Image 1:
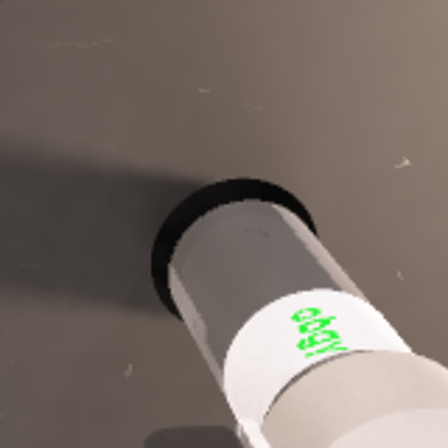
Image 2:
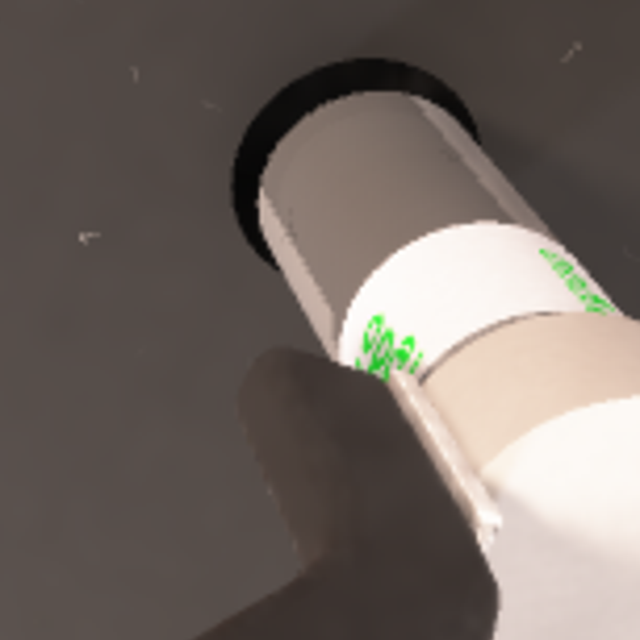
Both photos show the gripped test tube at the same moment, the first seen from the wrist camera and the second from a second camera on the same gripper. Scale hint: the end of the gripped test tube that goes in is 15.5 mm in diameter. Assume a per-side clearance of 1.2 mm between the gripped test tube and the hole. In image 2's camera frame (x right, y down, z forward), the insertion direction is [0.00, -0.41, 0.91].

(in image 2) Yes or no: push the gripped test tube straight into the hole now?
Yes. It's lined up and straight, so guide it straight in.
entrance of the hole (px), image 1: [234, 257]
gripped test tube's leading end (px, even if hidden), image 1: [240, 266]
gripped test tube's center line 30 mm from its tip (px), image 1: [326, 393]
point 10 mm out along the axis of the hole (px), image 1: [258, 293]
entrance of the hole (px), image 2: [356, 176]
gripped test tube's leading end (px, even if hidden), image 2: [365, 189]
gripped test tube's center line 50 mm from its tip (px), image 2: [612, 549]
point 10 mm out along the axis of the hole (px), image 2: [393, 229]
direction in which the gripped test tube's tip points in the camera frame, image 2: [0.00, -0.41, 0.91]
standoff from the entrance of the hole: 2.6 mm
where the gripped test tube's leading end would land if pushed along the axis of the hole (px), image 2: [356, 176]
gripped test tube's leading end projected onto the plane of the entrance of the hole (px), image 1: [234, 257]
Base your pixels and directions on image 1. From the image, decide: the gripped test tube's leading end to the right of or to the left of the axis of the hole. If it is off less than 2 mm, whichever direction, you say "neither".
neither
